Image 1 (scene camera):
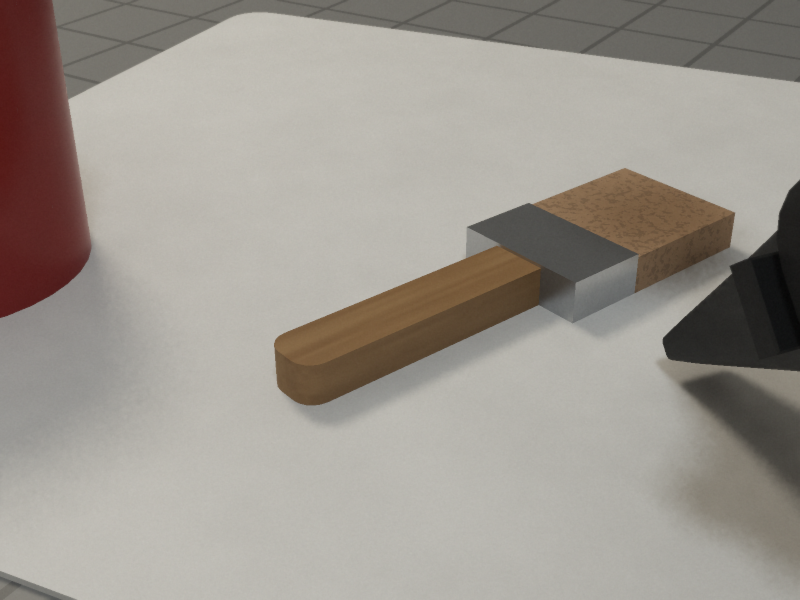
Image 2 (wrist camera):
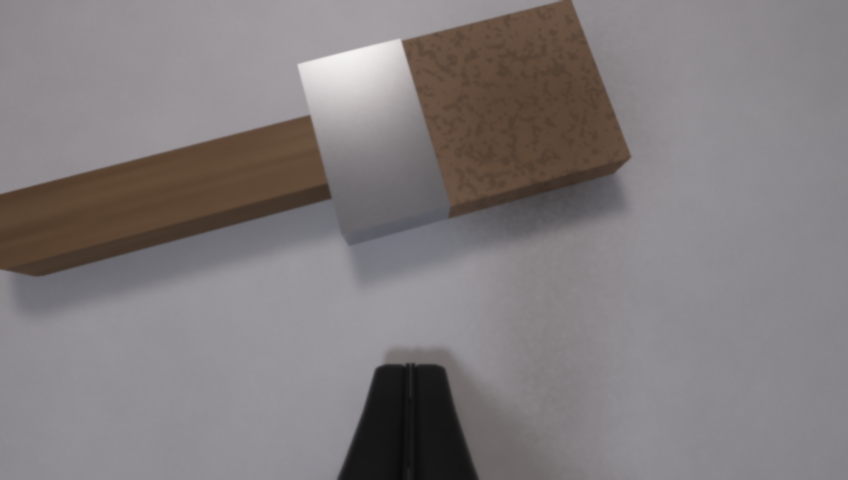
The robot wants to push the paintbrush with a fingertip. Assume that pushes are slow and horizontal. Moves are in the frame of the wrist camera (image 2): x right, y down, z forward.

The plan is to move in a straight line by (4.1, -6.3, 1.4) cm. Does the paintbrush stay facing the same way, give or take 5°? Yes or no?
No
